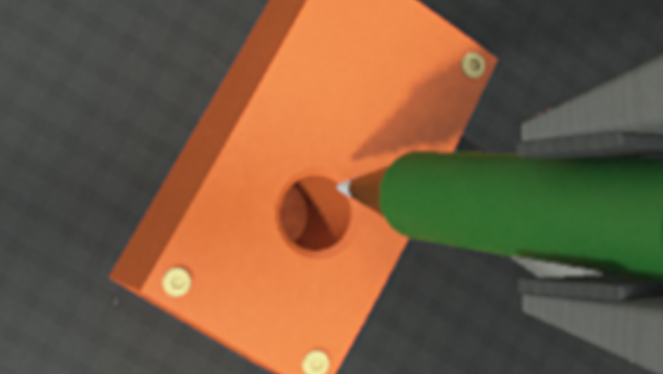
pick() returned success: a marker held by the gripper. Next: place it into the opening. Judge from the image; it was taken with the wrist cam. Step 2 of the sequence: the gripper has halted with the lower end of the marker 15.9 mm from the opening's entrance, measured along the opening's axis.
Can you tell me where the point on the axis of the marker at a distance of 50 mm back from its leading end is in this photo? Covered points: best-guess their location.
(483, 201)

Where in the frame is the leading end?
(341, 186)

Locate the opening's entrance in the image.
(318, 213)

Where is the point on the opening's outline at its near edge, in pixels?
(282, 215)

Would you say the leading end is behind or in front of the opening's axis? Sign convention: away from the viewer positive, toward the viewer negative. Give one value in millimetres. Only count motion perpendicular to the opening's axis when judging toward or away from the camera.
-0.6

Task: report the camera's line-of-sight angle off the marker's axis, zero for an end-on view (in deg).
27.5°

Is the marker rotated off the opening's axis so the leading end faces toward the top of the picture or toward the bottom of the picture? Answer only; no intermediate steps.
up

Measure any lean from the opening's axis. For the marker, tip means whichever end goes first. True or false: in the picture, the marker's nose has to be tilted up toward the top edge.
False

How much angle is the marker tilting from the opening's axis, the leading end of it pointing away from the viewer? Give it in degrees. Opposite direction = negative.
-5.9

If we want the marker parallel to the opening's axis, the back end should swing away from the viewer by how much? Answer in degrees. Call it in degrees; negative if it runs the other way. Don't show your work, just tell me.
-5.9

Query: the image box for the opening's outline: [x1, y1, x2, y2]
[282, 174, 353, 251]

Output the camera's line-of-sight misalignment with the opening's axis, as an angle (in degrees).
20.0°
